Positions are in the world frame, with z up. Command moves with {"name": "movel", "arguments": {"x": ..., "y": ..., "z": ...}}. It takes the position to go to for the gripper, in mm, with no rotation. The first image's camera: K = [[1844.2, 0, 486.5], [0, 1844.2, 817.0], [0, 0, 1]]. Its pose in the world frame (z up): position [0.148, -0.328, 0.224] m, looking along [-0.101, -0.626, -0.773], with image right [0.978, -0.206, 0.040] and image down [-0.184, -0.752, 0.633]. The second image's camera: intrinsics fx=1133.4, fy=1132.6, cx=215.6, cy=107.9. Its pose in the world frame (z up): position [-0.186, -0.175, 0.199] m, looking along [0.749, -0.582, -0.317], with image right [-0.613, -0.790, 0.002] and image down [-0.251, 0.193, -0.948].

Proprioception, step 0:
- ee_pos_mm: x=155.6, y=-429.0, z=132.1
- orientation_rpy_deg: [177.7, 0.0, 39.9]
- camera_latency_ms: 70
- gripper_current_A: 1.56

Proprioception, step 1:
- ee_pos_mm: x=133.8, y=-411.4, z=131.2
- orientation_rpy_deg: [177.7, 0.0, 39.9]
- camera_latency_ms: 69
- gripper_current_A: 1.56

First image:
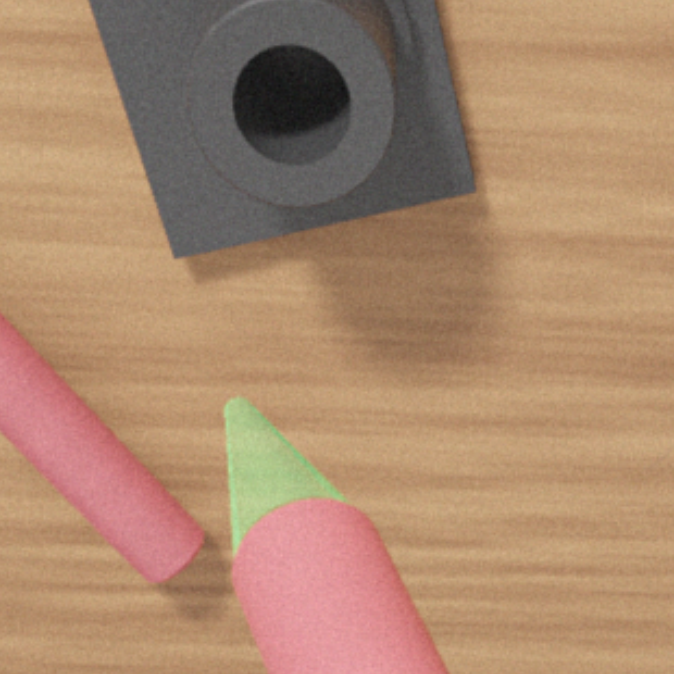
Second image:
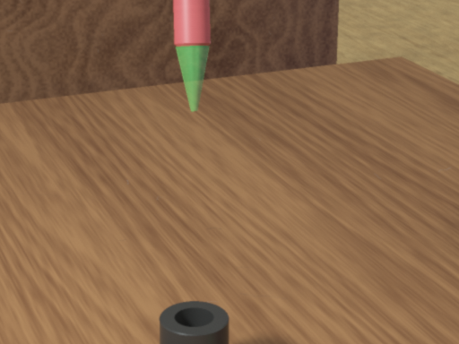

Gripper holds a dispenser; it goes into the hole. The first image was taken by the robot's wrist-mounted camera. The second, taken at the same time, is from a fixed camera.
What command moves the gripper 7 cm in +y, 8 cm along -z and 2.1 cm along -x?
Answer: {"name": "movel", "arguments": {"x": 112.8, "y": -341.4, "z": 51.2}}
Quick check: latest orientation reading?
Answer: [177.7, 0.0, 39.9]
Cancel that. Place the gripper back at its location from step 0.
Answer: {"name": "movel", "arguments": {"x": 155.6, "y": -429.0, "z": 132.1}}
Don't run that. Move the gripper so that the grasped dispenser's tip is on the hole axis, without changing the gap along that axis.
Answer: {"name": "movel", "arguments": {"x": 135.2, "y": -411.9, "z": 131.2}}
